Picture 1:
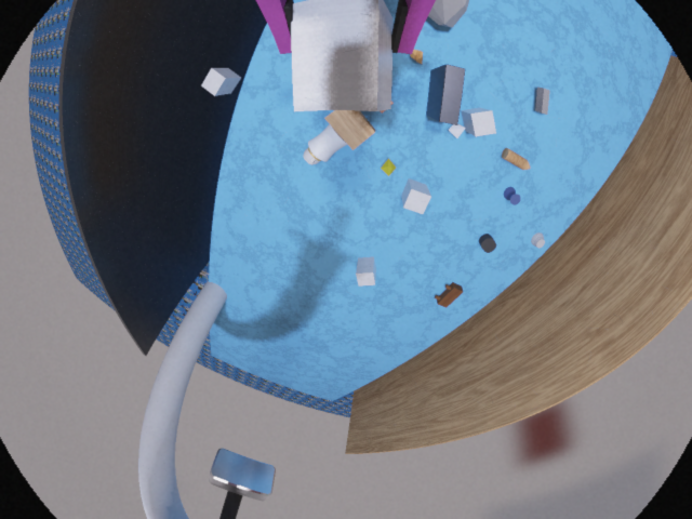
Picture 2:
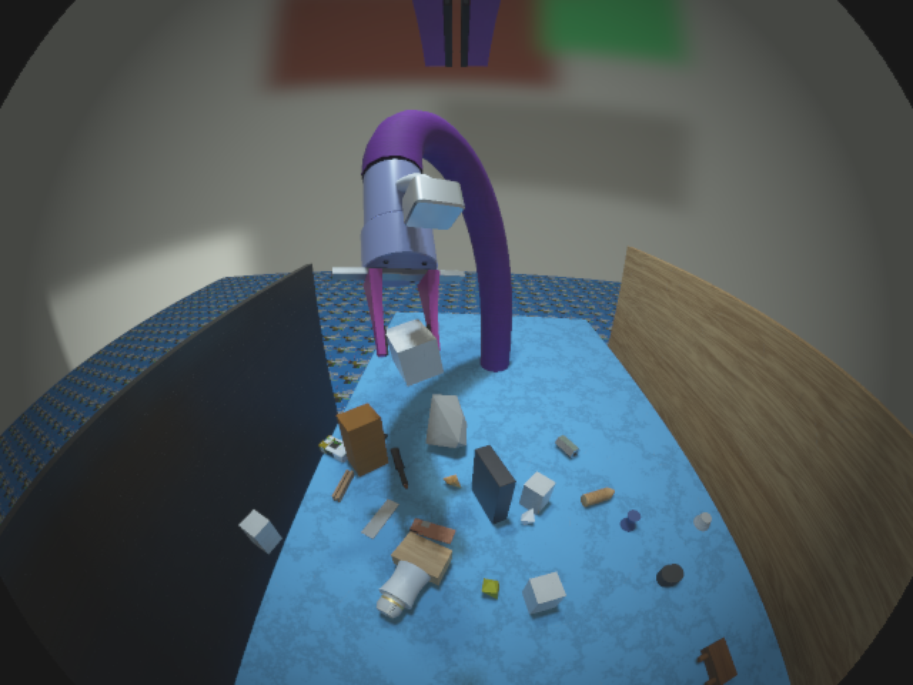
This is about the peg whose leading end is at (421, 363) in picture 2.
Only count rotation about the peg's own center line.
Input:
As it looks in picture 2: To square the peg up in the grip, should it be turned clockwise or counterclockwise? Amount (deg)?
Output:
clockwise, 18 degrees
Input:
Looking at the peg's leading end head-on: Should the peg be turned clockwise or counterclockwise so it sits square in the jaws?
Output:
clockwise
